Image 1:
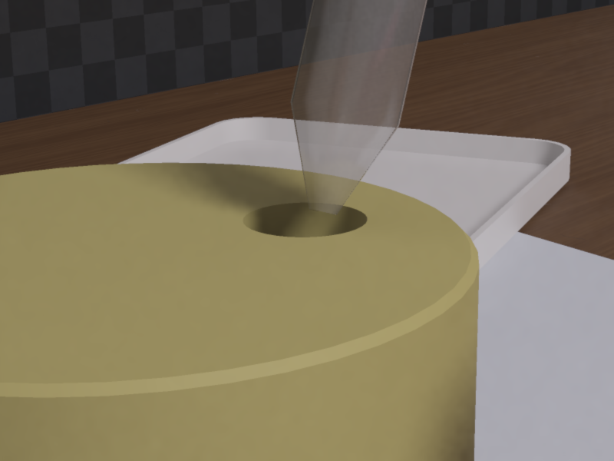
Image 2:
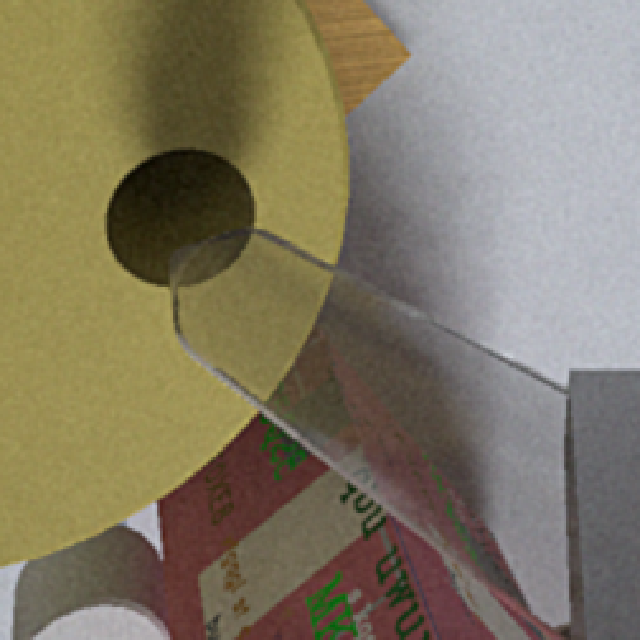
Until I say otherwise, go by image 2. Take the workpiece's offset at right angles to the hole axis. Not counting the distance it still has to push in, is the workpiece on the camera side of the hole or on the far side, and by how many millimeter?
On the far side, 5 mm.

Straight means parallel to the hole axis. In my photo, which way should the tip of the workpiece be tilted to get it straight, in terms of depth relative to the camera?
Toward the camera

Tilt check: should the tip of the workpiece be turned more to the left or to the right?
right

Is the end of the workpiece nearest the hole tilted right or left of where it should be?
left
